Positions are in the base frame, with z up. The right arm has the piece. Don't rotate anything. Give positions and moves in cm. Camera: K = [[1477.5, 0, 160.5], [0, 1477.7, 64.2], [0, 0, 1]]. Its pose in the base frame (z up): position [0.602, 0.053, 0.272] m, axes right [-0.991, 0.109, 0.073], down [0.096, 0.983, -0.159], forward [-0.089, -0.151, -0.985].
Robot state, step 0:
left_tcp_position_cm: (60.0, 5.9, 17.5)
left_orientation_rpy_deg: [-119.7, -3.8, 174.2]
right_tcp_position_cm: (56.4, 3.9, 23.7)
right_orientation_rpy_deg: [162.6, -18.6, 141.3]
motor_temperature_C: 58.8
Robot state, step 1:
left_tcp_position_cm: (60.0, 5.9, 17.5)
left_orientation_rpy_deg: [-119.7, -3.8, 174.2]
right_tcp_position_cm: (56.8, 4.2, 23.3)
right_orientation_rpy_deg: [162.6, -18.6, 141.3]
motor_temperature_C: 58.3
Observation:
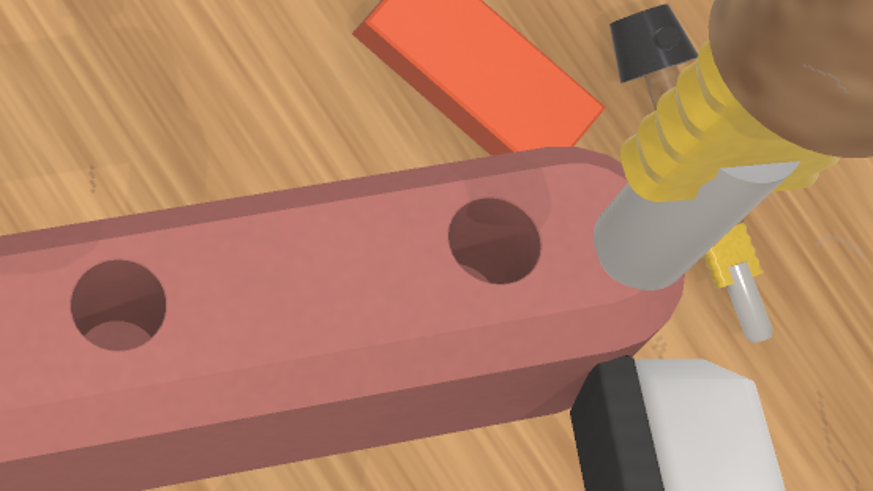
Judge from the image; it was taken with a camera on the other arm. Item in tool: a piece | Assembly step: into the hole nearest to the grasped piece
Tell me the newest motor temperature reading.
58.3 C
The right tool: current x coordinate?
56.8 cm
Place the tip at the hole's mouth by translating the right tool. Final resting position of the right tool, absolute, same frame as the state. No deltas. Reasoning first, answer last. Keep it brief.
Now at (56.8, 4.2, 23.3)
Move by (0.3, -0.2, -1.4)
x: 56.8 + 0.3 = 57.1
y: 4.2 - 0.2 = 4.0
z: 23.3 - 1.4 = 21.9
Answer: (57.1, 4.0, 21.9)
